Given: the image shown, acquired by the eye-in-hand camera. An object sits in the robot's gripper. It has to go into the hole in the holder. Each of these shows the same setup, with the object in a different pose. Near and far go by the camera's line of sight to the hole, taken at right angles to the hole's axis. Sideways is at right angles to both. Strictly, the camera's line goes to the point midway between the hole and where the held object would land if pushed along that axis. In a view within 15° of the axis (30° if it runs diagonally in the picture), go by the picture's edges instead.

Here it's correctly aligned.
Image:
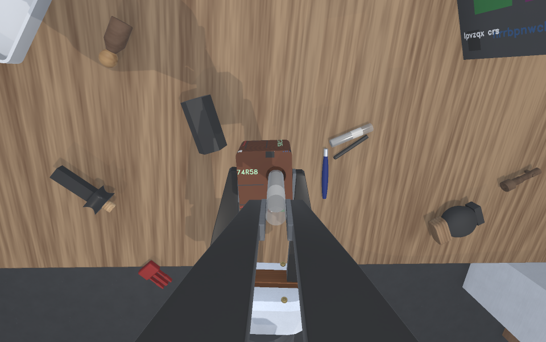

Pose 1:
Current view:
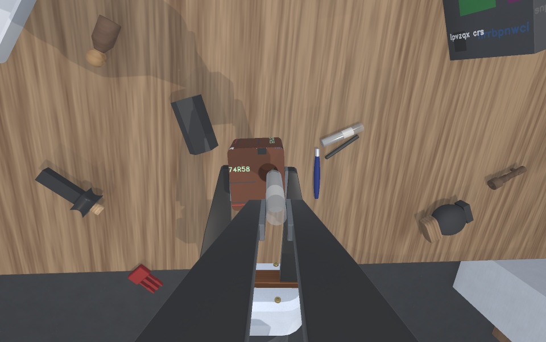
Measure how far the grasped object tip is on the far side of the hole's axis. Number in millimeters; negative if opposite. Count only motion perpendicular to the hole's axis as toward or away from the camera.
2.3
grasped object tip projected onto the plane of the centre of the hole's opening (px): [273, 176]

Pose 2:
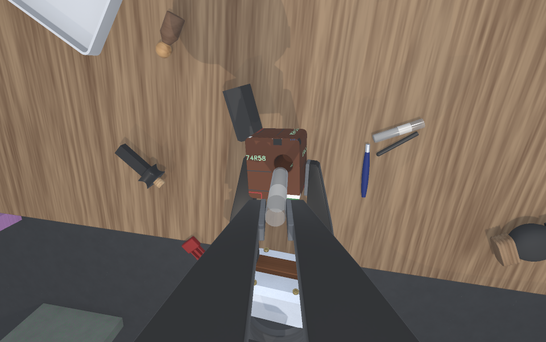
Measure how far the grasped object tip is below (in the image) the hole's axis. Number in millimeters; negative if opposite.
5.2
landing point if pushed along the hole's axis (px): [281, 172]

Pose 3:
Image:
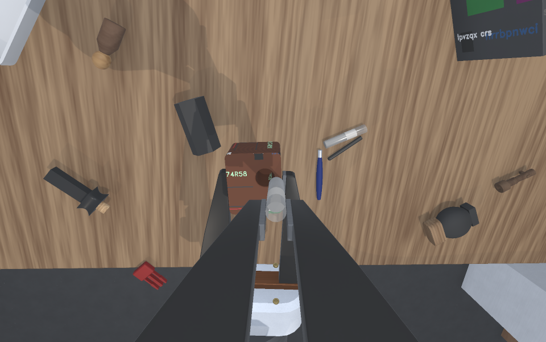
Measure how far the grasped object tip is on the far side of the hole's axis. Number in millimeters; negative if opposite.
3.2
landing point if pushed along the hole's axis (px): [276, 183]

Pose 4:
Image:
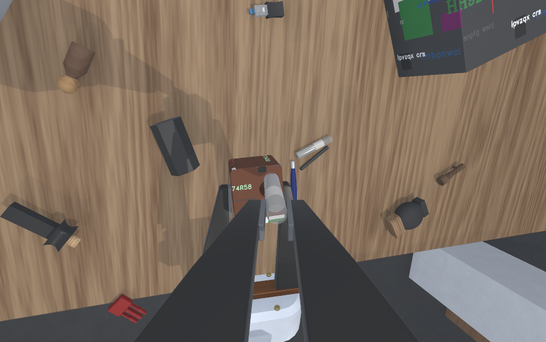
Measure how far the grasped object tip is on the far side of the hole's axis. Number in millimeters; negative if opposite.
-8.6
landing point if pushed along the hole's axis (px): [267, 174]
